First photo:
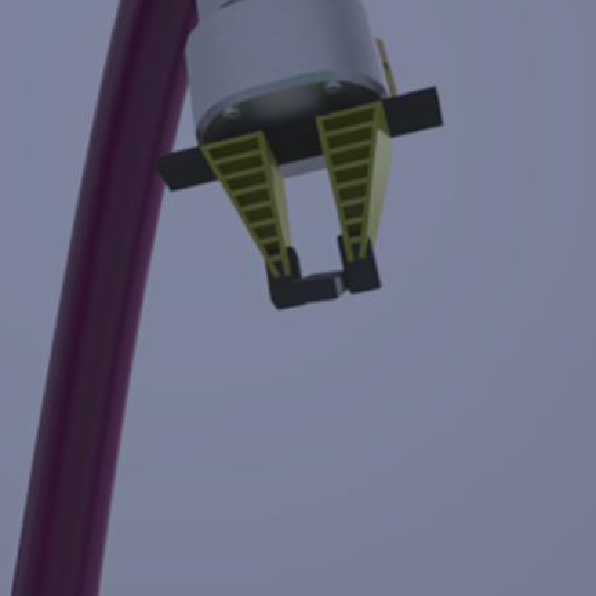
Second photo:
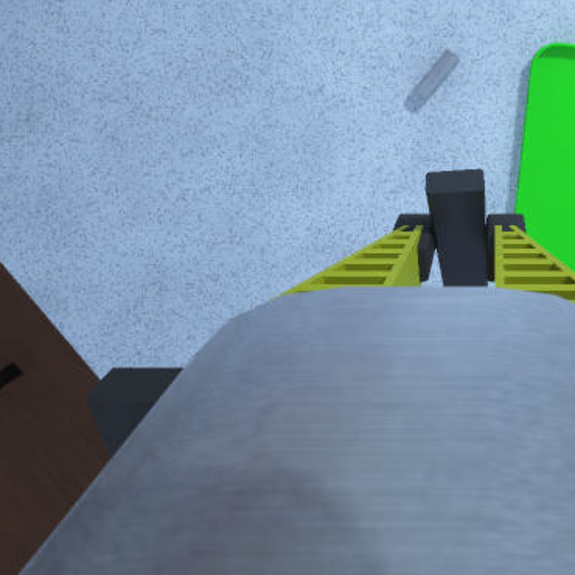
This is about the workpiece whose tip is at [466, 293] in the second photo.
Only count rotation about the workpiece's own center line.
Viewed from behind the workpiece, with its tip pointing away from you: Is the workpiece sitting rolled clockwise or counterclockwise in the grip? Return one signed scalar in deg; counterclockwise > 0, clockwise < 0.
5
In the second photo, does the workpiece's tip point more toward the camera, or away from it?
Away
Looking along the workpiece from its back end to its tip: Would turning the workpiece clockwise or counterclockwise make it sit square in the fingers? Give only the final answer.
Clockwise
